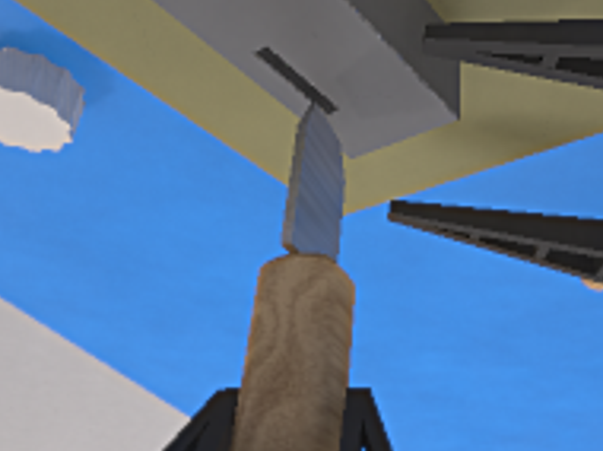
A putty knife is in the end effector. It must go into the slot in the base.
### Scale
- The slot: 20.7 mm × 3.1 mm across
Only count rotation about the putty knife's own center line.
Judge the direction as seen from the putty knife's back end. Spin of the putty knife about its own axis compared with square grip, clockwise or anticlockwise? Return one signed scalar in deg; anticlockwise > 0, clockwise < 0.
18

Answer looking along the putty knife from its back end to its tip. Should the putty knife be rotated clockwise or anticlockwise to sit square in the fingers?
clockwise
